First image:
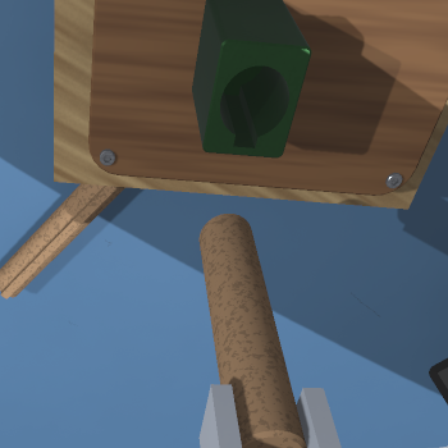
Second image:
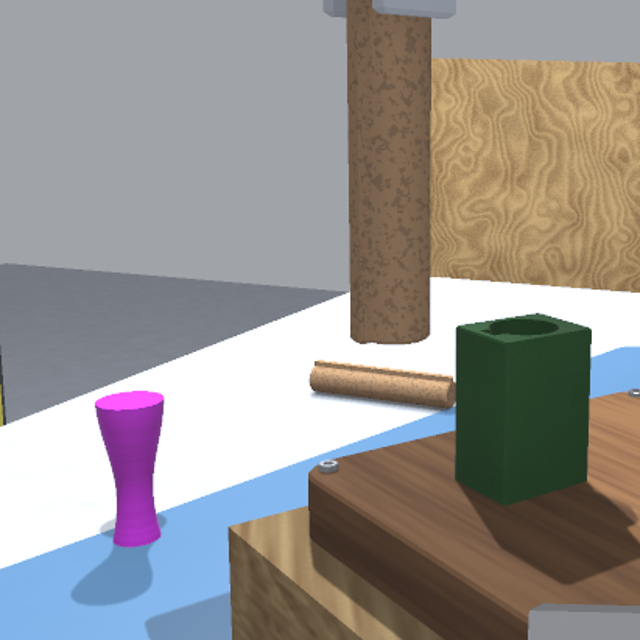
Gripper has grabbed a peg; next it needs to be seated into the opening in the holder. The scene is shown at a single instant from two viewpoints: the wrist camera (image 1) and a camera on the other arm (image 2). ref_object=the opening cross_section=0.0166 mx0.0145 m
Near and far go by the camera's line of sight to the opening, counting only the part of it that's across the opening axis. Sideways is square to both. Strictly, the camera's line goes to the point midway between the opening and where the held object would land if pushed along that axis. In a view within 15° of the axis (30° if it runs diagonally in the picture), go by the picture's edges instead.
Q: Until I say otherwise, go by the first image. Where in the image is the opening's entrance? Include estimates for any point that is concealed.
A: [254, 103]

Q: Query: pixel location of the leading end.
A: [225, 236]

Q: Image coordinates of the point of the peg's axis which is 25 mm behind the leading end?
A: [237, 297]

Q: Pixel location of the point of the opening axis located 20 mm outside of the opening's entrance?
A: [268, 145]

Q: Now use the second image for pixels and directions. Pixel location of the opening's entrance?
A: [524, 326]

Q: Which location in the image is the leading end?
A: [395, 337]

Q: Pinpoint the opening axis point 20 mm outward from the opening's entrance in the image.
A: [525, 231]

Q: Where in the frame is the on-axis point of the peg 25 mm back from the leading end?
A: [395, 204]

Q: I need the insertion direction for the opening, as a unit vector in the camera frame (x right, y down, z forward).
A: [-0.03, 0.98, 0.18]

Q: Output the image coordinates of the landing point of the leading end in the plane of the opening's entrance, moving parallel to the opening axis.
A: [395, 347]

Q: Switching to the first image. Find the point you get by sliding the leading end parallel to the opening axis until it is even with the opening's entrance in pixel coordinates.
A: [224, 231]

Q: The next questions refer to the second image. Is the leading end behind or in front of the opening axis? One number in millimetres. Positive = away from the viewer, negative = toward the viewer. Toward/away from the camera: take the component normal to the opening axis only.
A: -17

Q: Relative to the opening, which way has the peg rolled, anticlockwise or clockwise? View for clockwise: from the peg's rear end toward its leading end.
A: anticlockwise

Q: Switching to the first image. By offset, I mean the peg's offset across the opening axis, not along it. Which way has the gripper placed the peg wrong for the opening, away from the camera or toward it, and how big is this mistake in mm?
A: Away from the camera, 27 mm.

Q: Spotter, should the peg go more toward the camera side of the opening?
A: Yes
